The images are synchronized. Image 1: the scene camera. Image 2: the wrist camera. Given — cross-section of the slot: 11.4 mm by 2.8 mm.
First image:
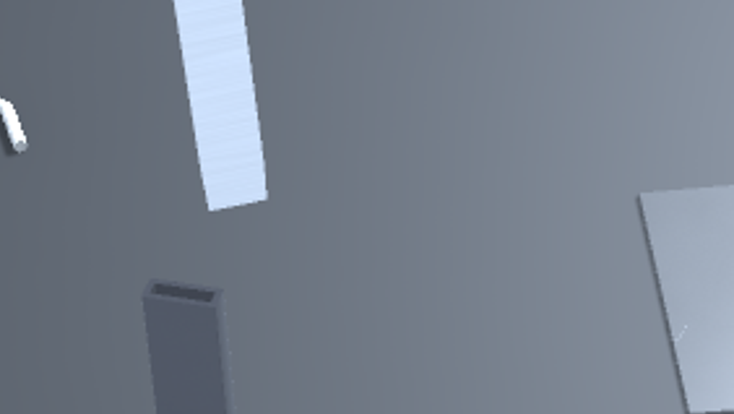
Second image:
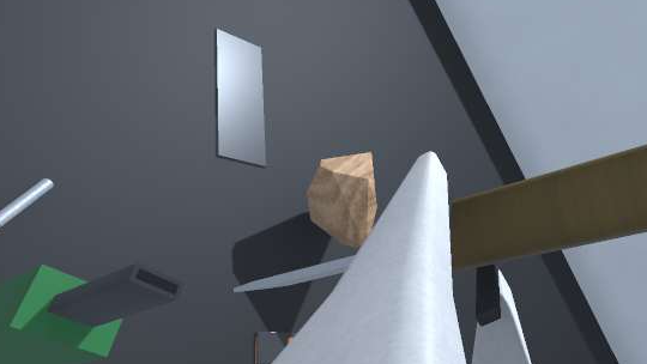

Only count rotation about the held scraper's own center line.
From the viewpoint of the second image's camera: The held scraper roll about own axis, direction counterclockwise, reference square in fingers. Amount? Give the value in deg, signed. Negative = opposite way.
-31.8
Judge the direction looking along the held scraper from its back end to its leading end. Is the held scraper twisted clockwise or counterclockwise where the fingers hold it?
clockwise
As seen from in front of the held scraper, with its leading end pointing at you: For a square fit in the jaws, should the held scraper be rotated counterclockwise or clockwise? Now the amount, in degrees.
31.8° clockwise
